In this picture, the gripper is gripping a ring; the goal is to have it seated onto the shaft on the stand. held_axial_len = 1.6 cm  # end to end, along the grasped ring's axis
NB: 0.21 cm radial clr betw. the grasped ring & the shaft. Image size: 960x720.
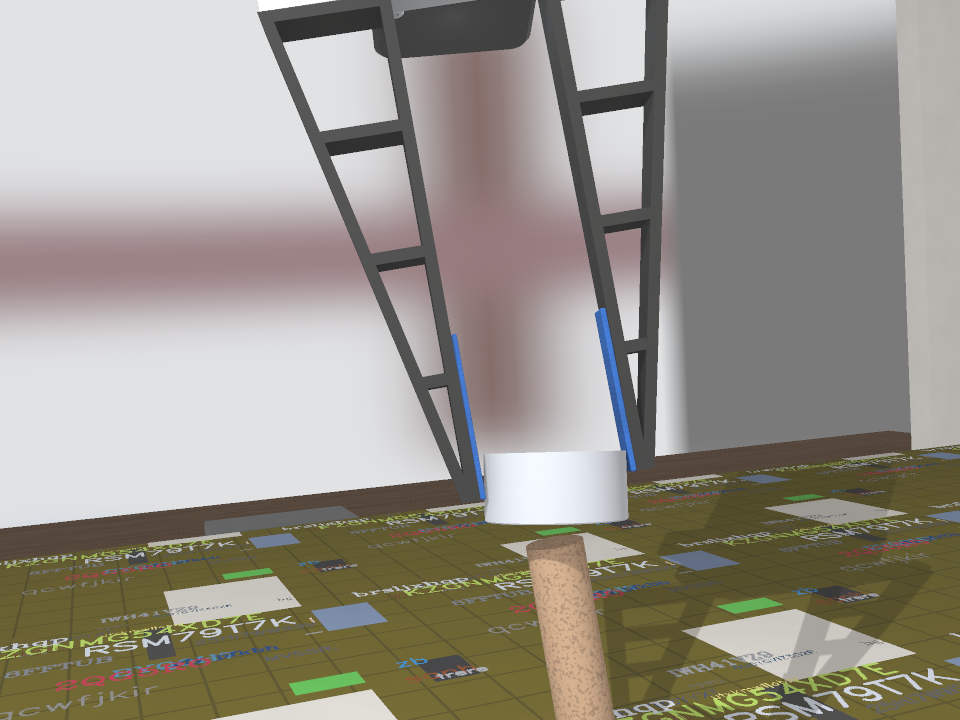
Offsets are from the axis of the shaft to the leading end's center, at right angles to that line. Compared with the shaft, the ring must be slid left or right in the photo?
Left
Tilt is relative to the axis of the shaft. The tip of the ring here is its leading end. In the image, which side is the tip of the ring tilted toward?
Left
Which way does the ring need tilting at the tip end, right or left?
Right
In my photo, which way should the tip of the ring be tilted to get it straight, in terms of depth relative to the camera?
Away from the camera
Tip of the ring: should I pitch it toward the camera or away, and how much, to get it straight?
Away, 7°
